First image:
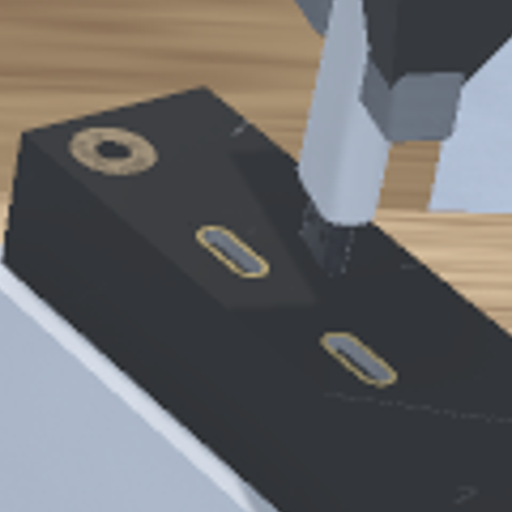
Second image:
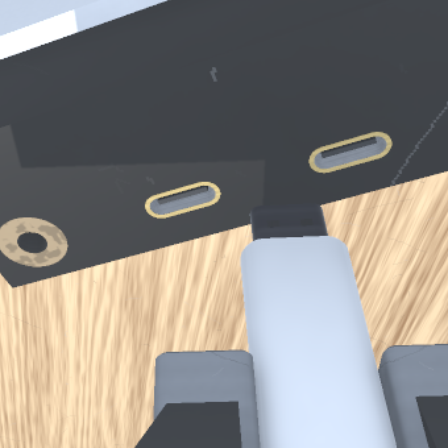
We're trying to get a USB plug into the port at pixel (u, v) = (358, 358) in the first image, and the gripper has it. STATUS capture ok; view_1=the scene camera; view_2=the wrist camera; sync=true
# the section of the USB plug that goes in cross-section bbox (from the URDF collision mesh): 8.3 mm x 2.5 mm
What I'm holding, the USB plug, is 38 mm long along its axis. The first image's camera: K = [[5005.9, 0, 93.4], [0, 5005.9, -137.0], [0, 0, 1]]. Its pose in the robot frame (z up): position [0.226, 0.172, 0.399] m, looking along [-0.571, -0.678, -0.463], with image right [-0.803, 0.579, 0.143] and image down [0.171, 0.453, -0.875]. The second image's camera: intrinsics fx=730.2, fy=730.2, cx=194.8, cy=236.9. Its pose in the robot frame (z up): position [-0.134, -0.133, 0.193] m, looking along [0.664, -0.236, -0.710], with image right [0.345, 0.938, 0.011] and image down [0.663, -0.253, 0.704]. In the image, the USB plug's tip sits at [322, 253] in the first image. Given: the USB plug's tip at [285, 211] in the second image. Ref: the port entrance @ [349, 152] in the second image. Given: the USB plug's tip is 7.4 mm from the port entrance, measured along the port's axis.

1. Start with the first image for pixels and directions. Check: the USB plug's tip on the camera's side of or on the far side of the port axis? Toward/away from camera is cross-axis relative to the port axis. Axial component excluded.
Far side

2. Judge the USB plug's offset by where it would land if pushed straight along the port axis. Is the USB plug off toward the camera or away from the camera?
away from the camera
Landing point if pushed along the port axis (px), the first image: [310, 314]
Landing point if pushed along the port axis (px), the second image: [279, 169]

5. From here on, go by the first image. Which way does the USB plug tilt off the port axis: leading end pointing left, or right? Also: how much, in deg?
Left, 1 degree

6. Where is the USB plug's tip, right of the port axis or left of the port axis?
Left
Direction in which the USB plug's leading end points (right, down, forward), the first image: [-0.16, 0.87, 0.47]
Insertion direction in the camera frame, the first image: [-0.14, 0.87, 0.46]
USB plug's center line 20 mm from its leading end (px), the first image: [358, 87]
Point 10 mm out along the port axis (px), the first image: [375, 276]
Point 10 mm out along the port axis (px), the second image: [364, 209]

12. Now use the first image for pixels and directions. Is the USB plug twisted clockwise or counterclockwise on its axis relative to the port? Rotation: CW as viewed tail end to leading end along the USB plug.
Clockwise

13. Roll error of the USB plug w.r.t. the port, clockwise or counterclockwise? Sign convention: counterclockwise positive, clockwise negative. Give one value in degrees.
-18
